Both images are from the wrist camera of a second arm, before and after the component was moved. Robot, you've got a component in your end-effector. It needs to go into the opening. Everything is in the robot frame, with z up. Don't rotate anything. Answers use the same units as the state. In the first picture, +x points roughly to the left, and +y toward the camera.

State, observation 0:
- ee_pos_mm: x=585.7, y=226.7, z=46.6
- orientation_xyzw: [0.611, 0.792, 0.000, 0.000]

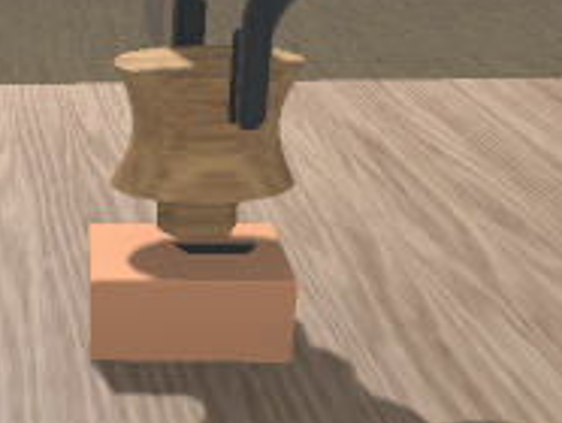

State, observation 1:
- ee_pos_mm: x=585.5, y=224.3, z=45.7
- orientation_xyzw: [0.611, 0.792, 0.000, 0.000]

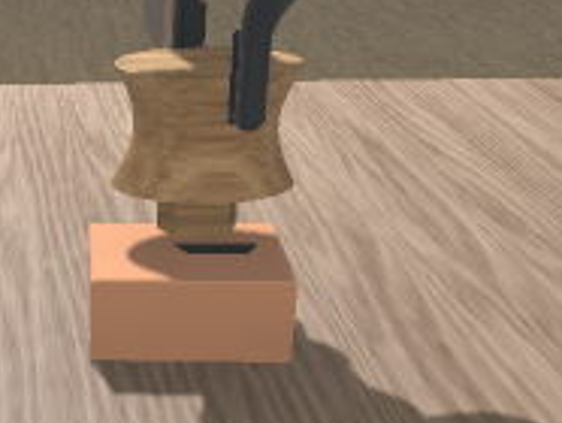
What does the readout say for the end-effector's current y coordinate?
224.3 mm

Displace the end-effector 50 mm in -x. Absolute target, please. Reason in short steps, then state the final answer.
Now at x=585.5, y=224.3, z=45.7
Move by x=-50.0, y=0.0, z=0.0
x: 585.5 - 50.0 = 535.5
y: 224.3 + 0.0 = 224.3
z: 45.7 + 0.0 = 45.7
Final answer: x=535.5, y=224.3, z=45.7
